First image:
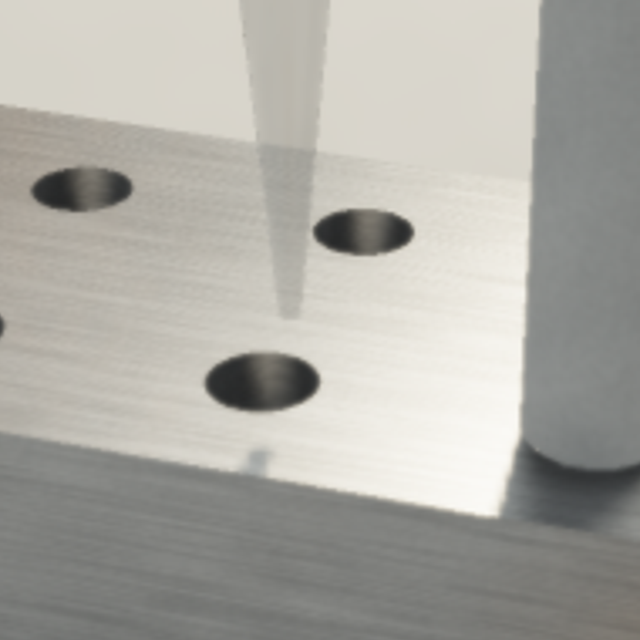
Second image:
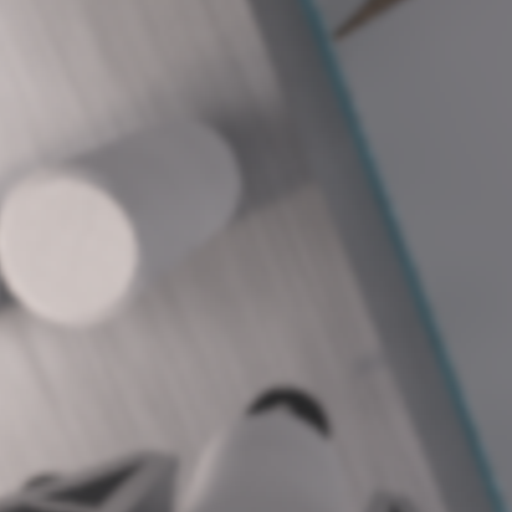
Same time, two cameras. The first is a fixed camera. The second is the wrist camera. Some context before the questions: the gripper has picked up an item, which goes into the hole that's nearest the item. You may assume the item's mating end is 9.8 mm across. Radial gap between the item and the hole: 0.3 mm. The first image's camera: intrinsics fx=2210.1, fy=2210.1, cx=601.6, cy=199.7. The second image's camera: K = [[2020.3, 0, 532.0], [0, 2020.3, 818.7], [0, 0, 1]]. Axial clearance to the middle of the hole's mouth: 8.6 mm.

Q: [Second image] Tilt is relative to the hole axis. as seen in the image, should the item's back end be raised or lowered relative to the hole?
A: it should be lowered.
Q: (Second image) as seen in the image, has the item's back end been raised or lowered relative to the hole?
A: it's been raised.
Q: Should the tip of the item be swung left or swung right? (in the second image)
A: It should be swung right.
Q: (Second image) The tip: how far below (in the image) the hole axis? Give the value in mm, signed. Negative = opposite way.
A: -3.7
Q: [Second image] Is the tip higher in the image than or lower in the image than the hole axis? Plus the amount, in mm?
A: higher, 3.7 mm
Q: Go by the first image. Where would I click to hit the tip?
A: (289,313)
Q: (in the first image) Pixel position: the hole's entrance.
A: (262,381)
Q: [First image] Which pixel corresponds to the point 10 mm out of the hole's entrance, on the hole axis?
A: (261,283)
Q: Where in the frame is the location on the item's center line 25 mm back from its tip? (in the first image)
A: (285,63)
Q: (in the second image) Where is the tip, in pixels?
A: (282,413)
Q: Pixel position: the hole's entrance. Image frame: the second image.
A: (286,429)
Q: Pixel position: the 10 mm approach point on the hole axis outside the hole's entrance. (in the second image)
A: (276,448)
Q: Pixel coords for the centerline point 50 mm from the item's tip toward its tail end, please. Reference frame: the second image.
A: (269,490)
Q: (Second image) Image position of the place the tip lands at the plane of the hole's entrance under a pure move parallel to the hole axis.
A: (291,398)
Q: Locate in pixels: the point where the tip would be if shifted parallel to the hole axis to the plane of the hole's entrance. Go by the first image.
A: (290,398)
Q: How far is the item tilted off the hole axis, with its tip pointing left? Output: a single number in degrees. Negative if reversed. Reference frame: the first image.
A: -0.6
